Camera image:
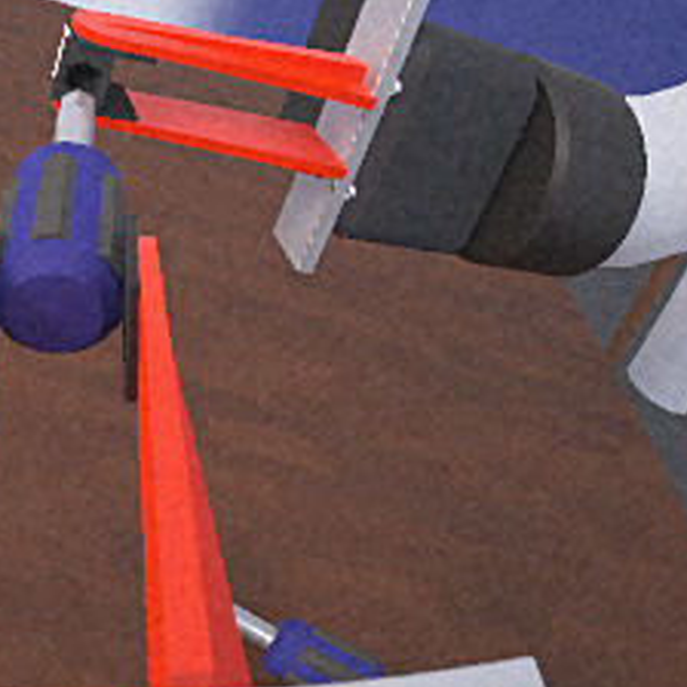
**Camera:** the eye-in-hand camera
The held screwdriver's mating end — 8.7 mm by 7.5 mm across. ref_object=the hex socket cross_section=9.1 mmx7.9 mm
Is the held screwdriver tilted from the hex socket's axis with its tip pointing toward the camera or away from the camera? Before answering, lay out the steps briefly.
If it were straight, the held screwdriver would be seen about 21° from end-on
It's seen about 25° from end-on
Its tail end leans 25 - 21 = 4° away from the camera, so its tip points toward the camera
=> Toward
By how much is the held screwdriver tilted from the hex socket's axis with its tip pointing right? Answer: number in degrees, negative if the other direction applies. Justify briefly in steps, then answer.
Tip at x=78, y=105
50 mm back along its center line: x=64, y=216
If it were straight, that would be at x=70, y=203
The difference has a component of 5.1 px left
At about 5.34 px/mm, that's 5.1 / 5.34 = 1.0 mm
Its tail end leans asin(1.0 / 50) = 1° that way, so its tip points right
=> 1
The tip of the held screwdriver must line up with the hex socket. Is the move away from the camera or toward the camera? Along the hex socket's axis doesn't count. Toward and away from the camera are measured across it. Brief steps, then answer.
Tip at x=78, y=105, hex socket at x=82, y=80
Gap along the axis ≈ 10.1 mm
Pushed straight in, it lands at x=79, y=90
Its miss has a component of 10.2 px away from the camera
Scale that way ≈ 3.75 px/mm
Offset = 10.2 / 3.75 = 2.7 mm
=> Toward
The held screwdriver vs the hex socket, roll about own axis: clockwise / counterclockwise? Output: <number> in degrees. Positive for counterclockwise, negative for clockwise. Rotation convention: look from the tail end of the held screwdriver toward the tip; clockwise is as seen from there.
11
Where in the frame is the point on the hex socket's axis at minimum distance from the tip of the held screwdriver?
x=81, y=94
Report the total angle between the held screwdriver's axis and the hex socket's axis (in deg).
4°
